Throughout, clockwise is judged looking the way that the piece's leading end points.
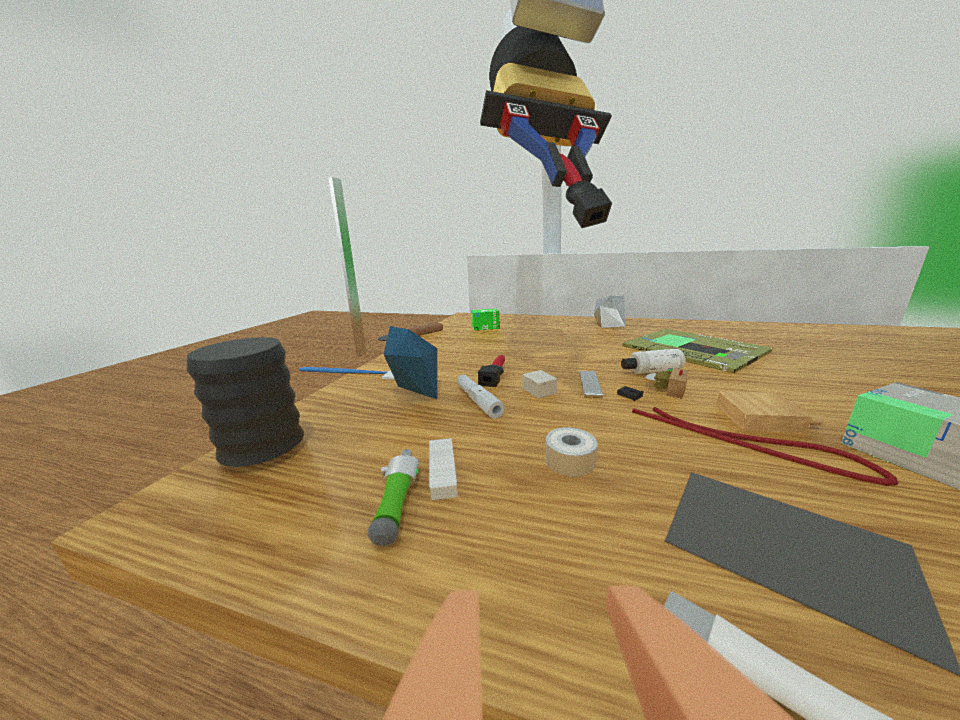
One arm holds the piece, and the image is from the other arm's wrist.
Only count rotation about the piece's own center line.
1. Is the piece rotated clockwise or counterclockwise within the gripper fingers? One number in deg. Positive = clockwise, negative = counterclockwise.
16
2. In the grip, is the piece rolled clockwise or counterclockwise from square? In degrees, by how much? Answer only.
clockwise, 16°
